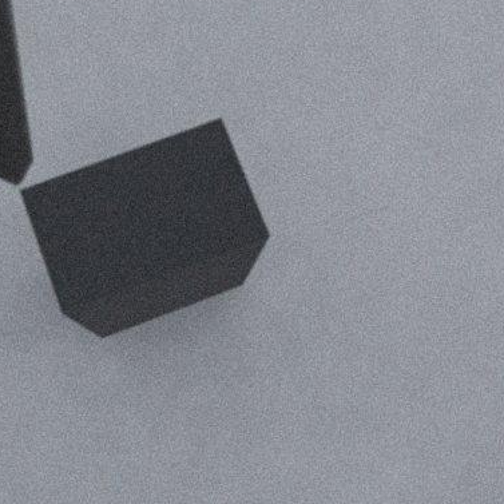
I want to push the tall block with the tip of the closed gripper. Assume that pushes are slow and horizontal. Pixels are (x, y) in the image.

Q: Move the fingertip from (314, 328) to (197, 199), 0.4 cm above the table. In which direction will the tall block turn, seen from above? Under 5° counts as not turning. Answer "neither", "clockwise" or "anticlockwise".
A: anticlockwise
